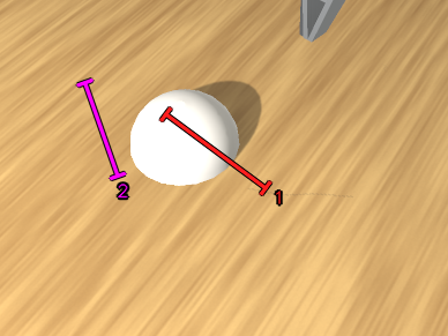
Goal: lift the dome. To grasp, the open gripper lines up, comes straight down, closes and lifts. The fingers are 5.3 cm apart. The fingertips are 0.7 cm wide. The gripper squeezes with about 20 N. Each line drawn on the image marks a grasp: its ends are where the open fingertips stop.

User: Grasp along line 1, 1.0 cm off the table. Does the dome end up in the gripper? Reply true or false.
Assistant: false
